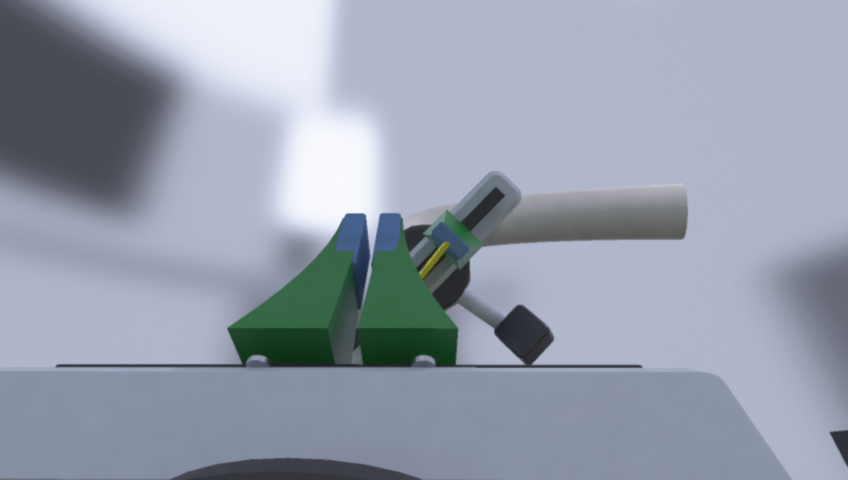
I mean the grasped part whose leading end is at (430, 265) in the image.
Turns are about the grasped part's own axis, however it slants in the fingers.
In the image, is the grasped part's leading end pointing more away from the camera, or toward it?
Toward

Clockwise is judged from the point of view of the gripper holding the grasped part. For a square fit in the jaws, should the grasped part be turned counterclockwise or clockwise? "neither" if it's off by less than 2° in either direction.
Counterclockwise
